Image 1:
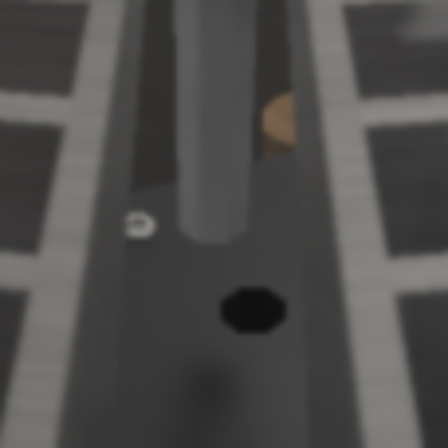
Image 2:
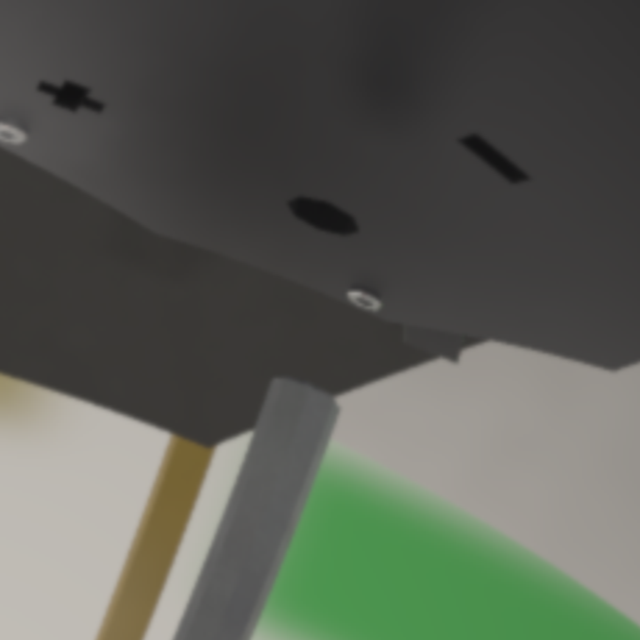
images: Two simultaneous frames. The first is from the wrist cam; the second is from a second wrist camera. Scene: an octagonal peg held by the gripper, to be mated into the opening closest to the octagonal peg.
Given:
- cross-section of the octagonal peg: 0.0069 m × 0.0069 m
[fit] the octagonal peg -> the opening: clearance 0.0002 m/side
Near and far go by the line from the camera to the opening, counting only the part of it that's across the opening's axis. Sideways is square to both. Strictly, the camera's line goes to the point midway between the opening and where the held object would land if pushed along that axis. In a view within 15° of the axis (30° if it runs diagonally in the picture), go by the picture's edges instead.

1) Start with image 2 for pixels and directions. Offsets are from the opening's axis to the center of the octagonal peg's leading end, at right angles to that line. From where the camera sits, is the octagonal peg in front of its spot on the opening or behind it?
behind
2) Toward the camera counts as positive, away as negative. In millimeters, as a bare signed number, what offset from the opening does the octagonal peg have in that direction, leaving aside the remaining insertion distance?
-2.0
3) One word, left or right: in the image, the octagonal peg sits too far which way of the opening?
right
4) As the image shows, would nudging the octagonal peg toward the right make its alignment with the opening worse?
Yes
